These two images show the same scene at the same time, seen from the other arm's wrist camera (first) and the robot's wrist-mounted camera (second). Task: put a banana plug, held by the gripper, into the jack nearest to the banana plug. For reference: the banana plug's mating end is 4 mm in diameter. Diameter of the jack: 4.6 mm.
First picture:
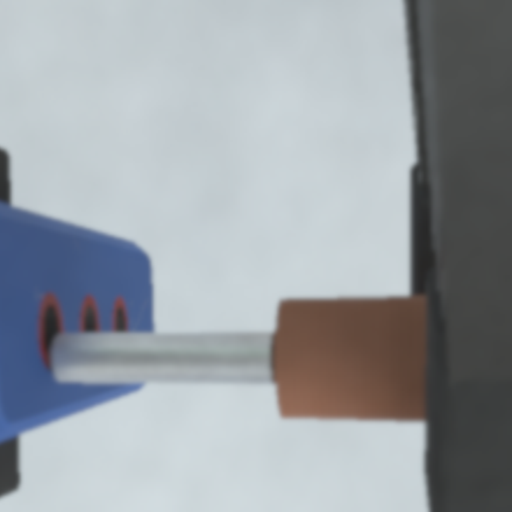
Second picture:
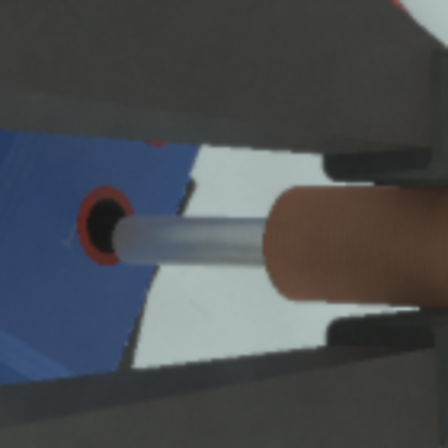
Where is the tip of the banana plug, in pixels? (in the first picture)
(53,357)
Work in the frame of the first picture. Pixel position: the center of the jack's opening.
(51,332)
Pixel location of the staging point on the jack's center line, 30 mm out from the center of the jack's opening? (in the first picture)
(459,321)
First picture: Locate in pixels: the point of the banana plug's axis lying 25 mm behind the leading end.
(385,358)
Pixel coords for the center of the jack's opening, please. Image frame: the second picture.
(107,226)
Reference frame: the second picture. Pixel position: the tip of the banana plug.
(125,239)
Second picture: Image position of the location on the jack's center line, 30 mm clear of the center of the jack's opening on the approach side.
(419,214)
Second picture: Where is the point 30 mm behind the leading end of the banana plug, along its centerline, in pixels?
(434,246)
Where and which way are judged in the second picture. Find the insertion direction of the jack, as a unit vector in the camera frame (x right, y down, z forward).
[-0.88, 0.03, 0.48]
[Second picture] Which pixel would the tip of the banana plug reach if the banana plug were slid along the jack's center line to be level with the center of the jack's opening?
(123,239)
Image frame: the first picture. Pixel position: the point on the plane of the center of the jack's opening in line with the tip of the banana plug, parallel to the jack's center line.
(51,357)
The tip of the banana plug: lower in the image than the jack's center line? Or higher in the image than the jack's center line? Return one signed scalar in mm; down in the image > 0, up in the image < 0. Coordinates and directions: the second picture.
1.2
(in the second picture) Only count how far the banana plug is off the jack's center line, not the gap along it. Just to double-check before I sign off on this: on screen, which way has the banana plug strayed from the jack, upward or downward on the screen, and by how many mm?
Downward, 1.2 mm
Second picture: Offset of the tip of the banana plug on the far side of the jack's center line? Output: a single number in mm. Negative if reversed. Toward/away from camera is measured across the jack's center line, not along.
1.8
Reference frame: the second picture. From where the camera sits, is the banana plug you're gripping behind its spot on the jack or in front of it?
Behind
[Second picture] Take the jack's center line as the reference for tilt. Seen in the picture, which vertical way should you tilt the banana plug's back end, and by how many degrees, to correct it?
Up, 2°
